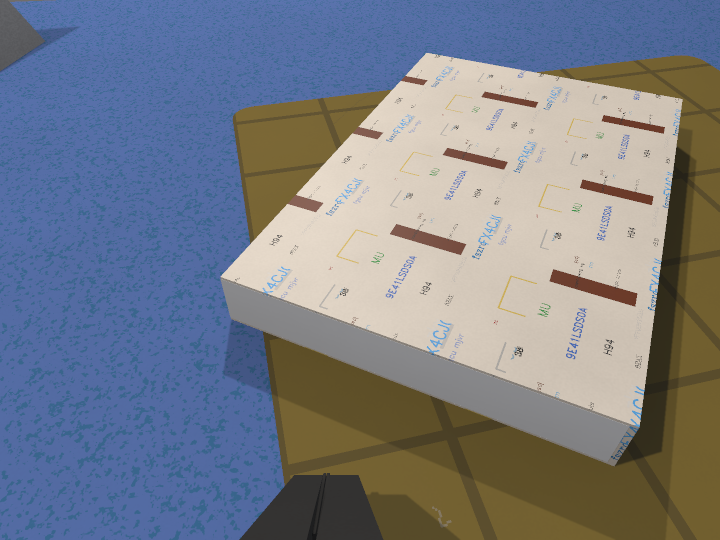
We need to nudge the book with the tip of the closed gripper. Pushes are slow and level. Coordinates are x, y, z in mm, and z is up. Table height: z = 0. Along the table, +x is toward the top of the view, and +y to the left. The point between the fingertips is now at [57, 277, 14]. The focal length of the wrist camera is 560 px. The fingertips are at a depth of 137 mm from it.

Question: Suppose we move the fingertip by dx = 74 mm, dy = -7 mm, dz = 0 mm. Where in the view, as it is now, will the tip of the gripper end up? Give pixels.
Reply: [357, 281]

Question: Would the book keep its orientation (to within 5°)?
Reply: No.

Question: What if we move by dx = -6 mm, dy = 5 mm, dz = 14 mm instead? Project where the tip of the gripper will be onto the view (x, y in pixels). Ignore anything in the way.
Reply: [298, 496]
